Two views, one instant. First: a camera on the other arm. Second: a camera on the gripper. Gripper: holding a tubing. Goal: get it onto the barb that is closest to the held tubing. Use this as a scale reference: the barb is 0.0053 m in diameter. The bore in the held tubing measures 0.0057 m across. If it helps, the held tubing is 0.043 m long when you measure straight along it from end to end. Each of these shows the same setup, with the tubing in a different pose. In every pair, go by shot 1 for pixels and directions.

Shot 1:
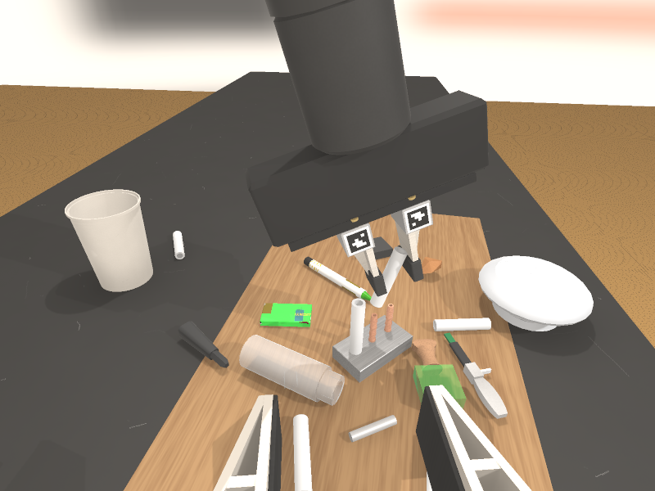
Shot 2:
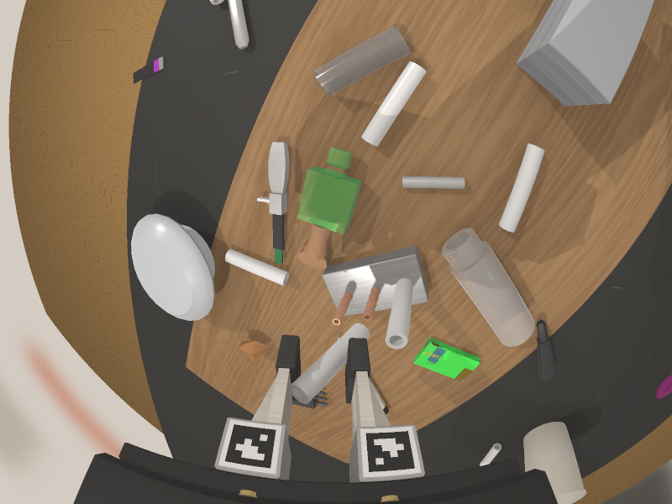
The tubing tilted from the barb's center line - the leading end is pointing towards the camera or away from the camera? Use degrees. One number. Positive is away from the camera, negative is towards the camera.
-7.1

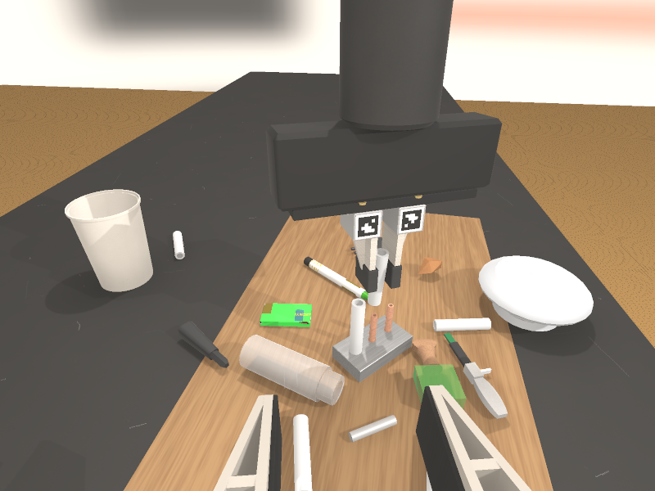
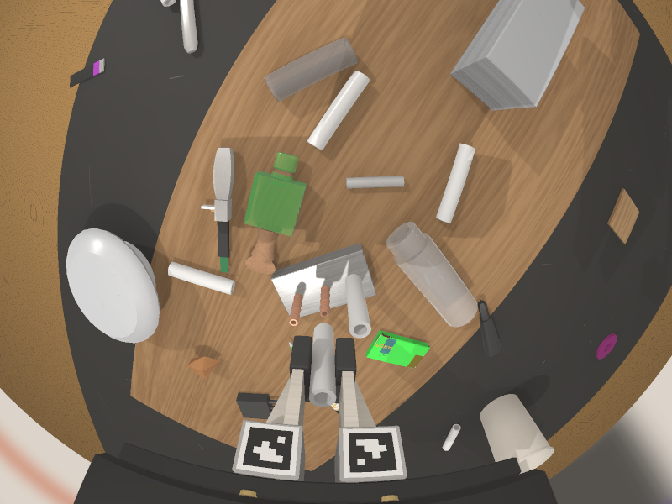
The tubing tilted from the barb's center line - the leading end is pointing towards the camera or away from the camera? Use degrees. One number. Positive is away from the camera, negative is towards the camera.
5.8

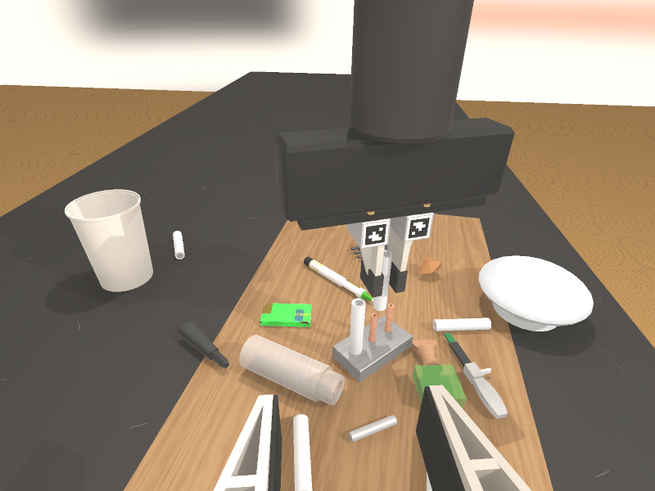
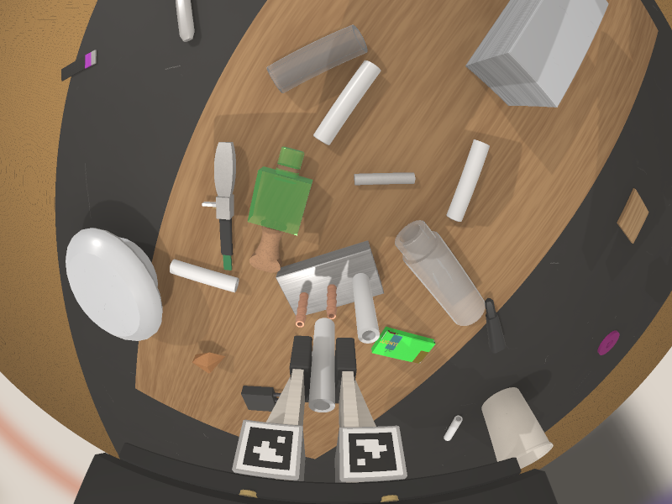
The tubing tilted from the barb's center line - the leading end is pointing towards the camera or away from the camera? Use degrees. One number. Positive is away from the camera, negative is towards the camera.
0.0

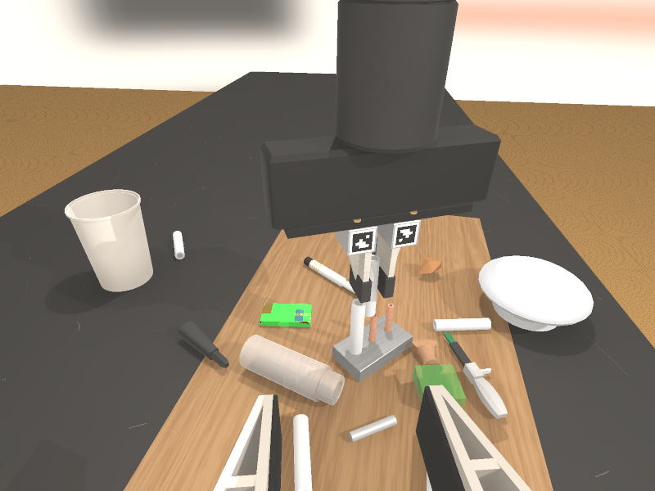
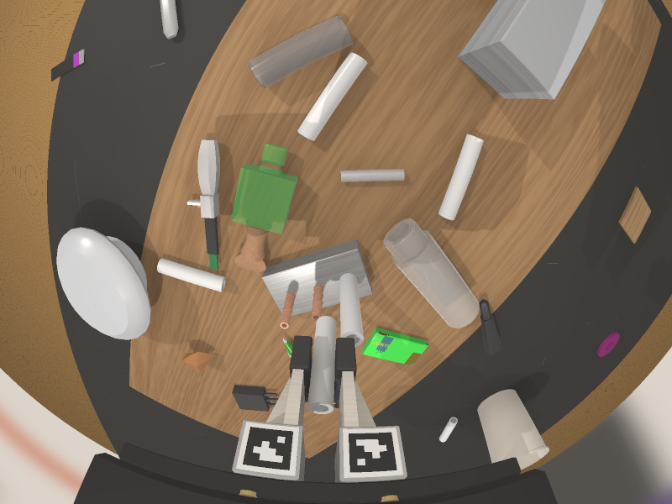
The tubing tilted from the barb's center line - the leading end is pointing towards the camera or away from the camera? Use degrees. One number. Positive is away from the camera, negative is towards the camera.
-3.9

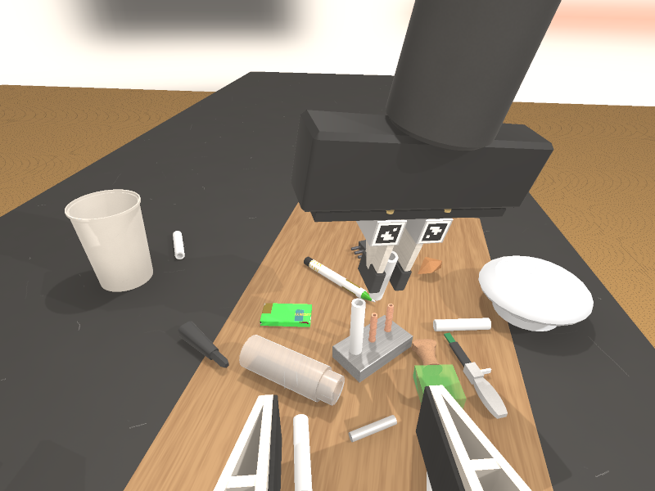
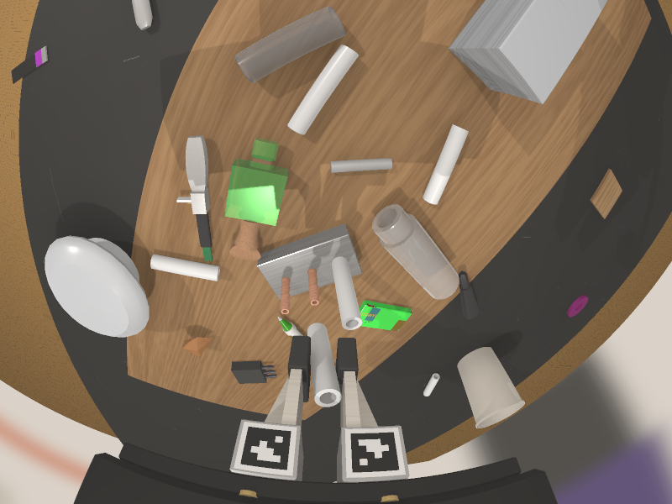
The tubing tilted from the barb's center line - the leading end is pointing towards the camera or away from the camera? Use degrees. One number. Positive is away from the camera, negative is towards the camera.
18.0
